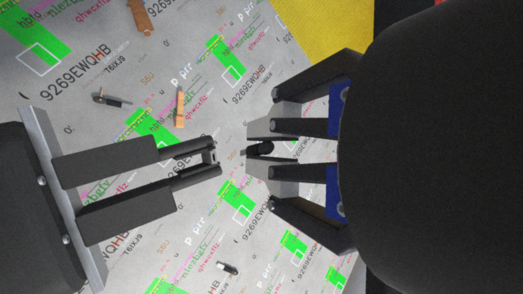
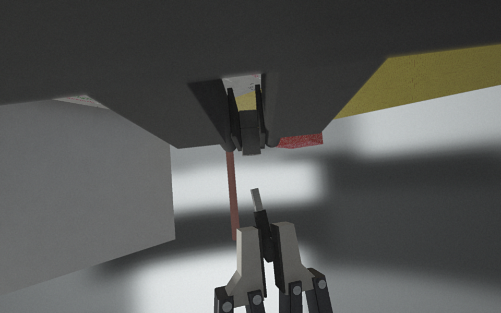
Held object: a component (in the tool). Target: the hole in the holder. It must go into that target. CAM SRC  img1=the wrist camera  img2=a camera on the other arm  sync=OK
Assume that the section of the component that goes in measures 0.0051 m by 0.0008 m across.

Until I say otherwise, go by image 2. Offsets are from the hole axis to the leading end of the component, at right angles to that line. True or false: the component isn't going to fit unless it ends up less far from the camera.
True
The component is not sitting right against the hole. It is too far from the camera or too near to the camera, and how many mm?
Too far from the camera, by 13 mm.
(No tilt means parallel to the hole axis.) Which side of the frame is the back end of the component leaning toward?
Right
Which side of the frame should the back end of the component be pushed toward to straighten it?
Left
